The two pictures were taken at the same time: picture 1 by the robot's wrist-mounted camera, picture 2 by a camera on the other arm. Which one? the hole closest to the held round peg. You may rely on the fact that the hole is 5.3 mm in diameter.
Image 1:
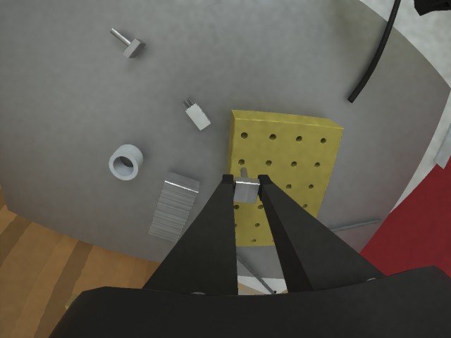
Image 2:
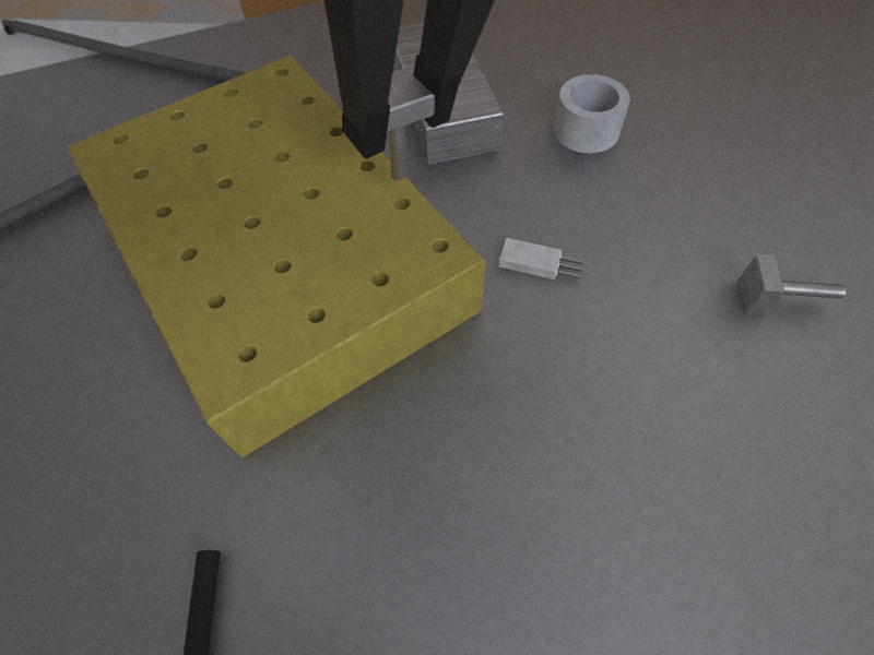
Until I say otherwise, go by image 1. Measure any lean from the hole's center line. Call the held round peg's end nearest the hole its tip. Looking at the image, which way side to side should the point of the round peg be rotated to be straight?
Left
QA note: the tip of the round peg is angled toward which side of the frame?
Right
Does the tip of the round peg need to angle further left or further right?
Further left
